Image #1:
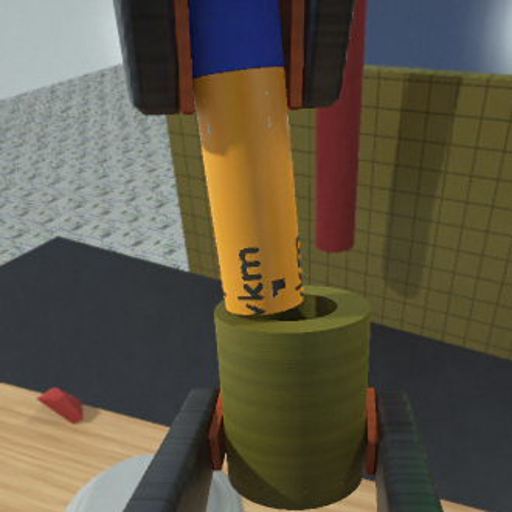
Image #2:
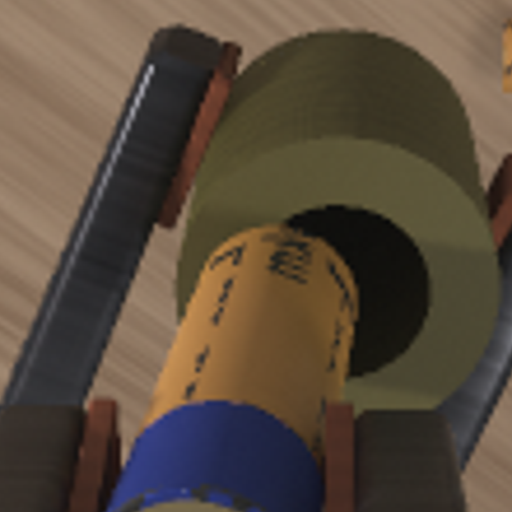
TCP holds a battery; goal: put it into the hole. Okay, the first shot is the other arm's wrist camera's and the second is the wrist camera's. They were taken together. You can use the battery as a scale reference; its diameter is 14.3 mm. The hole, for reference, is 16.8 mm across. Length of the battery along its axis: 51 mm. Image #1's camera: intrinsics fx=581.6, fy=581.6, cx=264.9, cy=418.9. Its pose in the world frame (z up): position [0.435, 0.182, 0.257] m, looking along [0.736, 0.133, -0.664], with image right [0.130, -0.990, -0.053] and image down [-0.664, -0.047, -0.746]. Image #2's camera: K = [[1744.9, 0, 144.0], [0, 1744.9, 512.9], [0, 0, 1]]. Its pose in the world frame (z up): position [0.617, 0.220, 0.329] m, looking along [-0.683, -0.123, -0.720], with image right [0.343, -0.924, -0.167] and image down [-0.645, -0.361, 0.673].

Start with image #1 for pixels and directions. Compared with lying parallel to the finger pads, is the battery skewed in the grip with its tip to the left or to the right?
right
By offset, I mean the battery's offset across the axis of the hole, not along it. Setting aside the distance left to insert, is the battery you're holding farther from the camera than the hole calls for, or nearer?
Nearer
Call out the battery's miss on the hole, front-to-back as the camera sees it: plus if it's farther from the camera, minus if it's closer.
-1.6 mm
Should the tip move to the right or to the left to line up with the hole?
right
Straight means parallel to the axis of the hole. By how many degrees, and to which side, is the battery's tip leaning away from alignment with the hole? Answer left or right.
4 degrees, right
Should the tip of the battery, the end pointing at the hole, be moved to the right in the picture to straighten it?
No
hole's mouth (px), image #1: [292, 306]
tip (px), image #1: [265, 304]
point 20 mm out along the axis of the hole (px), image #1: [289, 191]
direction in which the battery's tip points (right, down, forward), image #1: [0.11, 0.88, 0.47]
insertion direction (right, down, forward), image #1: [0.04, 0.88, 0.47]
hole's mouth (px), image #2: [336, 294]
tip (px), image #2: [276, 301]
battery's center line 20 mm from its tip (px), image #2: [250, 394]
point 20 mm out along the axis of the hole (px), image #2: [334, 392]
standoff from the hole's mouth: 1.1 mm
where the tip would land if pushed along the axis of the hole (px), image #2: [277, 296]
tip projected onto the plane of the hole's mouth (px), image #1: [265, 310]
